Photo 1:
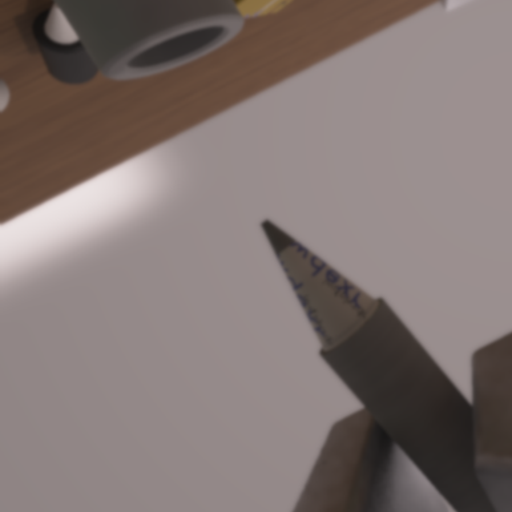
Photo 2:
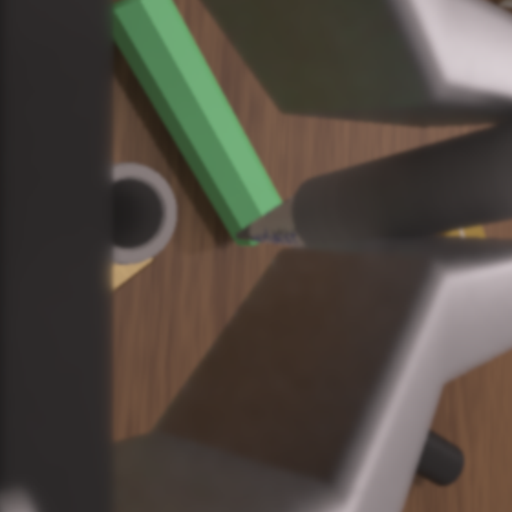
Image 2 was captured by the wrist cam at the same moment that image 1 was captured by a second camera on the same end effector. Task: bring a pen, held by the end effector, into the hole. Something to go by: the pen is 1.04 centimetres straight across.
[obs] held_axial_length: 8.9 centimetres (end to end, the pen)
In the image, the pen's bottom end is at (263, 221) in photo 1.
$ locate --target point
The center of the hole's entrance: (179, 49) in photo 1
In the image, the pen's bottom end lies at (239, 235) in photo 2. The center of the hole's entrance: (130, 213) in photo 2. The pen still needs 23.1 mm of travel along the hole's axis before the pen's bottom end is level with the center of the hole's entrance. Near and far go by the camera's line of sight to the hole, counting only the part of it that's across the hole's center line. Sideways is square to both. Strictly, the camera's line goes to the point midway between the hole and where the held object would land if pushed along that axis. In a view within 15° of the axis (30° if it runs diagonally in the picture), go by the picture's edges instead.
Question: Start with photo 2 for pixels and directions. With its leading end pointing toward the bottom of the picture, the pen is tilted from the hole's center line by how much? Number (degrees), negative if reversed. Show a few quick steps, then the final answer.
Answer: Leading end at (239, 235)
30 mm back along its center line: (389, 199)
If it were straight, that would be at (395, 235)
The difference has a component of 36.2 px toward the top of the picture
At about 8.19 px/mm, that's 36.2 / 8.19 = 4.4 mm
Its rear end leans asin(4.4 / 30) = 8° that way, so its leading end points toward the bottom of the picture
=> 8
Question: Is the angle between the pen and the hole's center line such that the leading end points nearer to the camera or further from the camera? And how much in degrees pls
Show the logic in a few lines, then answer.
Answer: If it were straight, the pen would be seen about 37° from end-on
It's seen about 36° from end-on
Its rear end leans 37 - 36 = 1° nearer to the camera, so its leading end points further from the camera
=> Further, 1°
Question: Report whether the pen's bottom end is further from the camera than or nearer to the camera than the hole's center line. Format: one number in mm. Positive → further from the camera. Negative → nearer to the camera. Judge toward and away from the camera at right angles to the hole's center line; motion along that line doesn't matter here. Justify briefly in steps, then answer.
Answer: Photo 2: leading end at (239, 235), hole at (130, 213)
Photo 1: leading end at (263, 221), hole at (179, 49)
Let g be the gap along the axis, d the offset away from photo 2's camera, and s the offset downward in photo 2
s ≈ 3.5 mm
In photo 2 it looks 13.8 mm out along the axis: 0.5 g + 0.87 d - 0.02 s = 13.8
In photo 1 it looks 23.4 mm out along the axis: 0.97 g + 0.23 d + 0.08 s = 23.4
Solving: g = 23.2 mm, d = 2.6 mm
=> 2.6
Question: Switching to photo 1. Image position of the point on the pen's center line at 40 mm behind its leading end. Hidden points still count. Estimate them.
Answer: (449, 440)
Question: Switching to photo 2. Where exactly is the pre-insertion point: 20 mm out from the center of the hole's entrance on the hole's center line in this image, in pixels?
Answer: (208, 211)
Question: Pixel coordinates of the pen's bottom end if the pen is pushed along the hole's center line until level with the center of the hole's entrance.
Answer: (147, 235)
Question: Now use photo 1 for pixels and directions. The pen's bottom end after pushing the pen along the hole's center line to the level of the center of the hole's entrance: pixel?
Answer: (164, 64)
